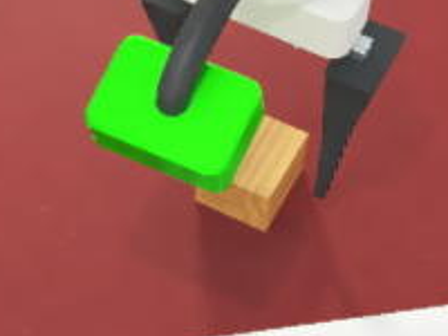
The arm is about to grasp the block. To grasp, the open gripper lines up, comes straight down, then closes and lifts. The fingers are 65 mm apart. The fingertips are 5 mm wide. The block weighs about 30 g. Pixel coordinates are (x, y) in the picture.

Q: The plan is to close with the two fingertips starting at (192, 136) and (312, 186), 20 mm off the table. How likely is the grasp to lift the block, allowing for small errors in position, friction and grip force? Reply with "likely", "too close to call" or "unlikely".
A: likely
